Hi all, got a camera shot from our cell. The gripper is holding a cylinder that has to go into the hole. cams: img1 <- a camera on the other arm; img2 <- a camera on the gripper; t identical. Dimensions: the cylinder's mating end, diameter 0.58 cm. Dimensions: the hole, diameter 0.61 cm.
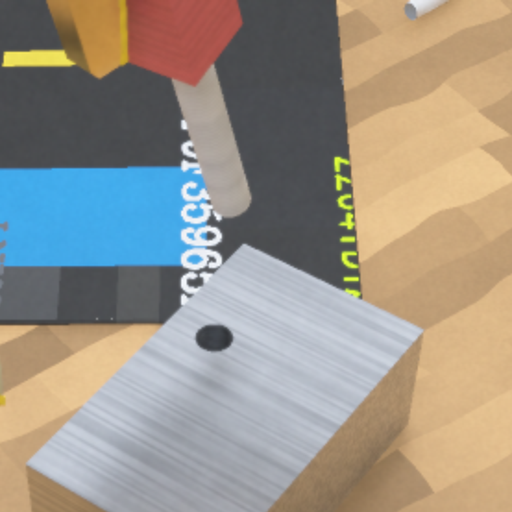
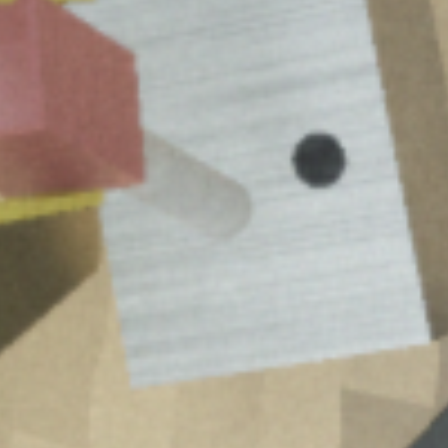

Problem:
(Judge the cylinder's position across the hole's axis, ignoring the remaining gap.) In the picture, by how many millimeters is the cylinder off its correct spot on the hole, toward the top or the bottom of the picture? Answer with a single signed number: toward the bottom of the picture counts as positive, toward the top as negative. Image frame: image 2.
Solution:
+3.2 mm
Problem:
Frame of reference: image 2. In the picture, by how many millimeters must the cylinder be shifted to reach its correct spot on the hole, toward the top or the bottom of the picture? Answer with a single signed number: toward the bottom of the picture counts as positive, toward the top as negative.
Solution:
-3.2 mm
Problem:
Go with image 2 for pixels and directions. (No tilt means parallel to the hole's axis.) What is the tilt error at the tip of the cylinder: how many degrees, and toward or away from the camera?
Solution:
4° away from the camera
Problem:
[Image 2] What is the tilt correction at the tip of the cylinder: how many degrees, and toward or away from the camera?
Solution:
4° toward the camera
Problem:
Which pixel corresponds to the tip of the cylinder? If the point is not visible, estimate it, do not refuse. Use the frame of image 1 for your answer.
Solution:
(232, 203)
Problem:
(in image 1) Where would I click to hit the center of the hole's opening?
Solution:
(214, 337)
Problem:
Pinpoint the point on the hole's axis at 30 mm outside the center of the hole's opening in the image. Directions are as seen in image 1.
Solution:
(216, 193)
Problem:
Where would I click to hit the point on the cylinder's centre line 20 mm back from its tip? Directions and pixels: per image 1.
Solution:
(205, 113)
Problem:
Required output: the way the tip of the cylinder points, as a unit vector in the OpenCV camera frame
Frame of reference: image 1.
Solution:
[0.26, 0.43, 0.87]
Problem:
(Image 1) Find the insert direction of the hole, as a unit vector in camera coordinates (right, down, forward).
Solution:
[0.05, 0.59, 0.80]
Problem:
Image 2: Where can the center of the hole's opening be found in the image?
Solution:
(319, 160)
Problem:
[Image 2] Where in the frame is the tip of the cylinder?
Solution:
(226, 210)
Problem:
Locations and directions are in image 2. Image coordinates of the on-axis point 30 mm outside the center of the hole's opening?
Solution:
(208, 179)
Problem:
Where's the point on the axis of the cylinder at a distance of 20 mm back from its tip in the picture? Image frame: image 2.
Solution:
(144, 166)
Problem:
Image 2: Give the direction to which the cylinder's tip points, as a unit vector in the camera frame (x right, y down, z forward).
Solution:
[0.36, 0.31, 0.88]
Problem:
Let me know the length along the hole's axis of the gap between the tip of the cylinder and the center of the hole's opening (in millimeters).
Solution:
26.0 mm
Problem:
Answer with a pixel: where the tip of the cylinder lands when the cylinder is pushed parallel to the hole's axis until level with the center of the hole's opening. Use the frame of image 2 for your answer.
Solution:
(320, 191)
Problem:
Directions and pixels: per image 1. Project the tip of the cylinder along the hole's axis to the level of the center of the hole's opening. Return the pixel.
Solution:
(228, 327)
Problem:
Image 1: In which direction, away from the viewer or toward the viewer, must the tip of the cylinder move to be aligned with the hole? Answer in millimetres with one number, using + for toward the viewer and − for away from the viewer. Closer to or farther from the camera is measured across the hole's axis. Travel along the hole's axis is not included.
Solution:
2.4
